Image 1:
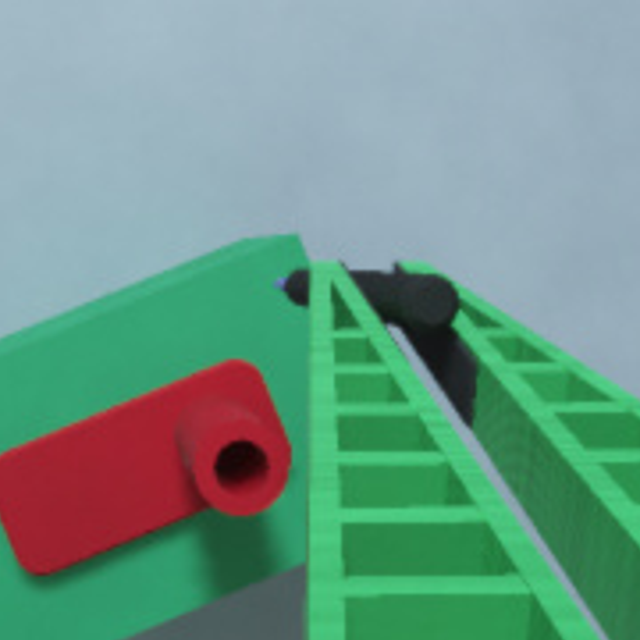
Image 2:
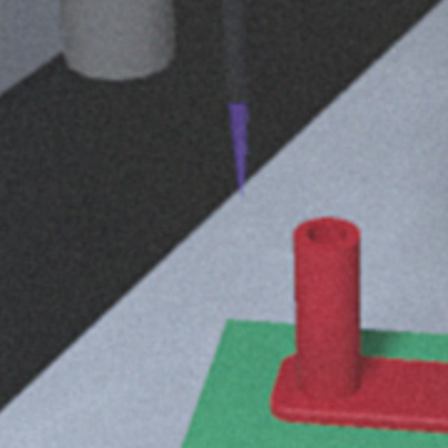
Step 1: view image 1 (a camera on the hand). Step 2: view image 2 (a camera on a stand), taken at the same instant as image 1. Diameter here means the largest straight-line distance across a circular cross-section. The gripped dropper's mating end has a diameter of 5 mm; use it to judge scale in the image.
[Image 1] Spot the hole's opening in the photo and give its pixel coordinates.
(241, 467)
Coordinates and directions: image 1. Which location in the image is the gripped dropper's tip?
(275, 283)
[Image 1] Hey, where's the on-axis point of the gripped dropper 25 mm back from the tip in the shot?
(298, 286)
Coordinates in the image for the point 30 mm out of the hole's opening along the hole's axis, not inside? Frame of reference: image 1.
(262, 492)
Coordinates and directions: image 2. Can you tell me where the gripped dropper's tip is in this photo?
(242, 196)
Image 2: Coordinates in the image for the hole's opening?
(326, 233)
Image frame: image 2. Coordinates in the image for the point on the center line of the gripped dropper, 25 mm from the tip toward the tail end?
(238, 114)
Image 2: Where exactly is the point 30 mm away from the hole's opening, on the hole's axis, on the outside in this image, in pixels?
(325, 144)
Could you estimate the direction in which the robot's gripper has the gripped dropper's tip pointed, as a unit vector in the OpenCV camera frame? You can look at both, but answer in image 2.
[-0.05, 0.85, 0.53]
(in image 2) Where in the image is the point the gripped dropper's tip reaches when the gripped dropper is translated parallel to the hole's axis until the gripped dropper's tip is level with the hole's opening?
(246, 294)
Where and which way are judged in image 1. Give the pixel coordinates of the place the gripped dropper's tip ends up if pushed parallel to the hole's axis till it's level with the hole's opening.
(252, 280)
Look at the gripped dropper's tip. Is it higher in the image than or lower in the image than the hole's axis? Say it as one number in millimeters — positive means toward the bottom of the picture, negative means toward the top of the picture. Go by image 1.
-39.4
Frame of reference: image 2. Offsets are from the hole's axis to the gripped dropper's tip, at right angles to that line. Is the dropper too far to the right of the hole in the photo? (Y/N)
N
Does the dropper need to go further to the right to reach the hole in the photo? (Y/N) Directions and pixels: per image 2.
Y
